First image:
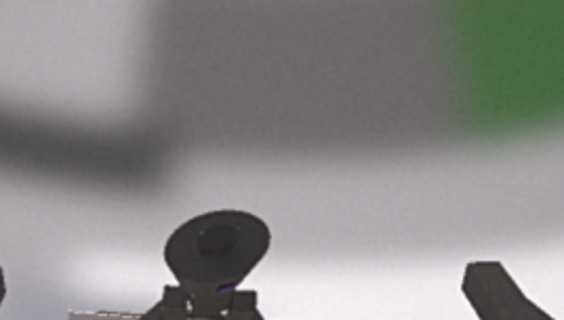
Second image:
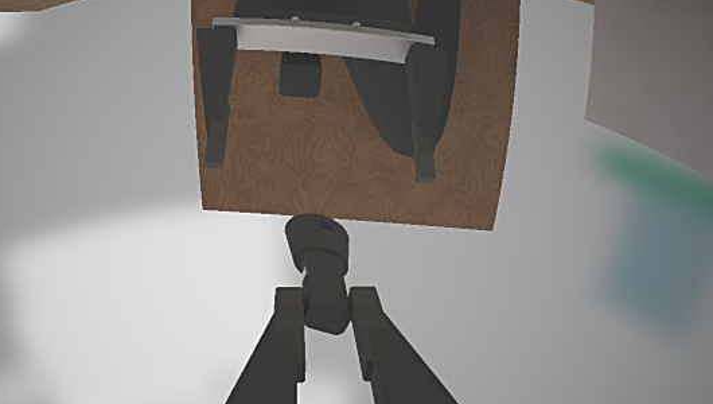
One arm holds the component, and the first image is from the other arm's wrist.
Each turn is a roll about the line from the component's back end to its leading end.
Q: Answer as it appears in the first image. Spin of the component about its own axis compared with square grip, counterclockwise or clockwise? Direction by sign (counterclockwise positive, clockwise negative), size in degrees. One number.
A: 20.4
